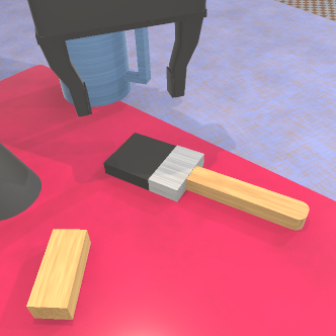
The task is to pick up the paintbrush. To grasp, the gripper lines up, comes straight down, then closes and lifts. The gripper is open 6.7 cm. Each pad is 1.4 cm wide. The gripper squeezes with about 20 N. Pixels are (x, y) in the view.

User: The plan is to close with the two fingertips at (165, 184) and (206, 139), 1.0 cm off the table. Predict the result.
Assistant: A finger hits the paintbrush on the way in.
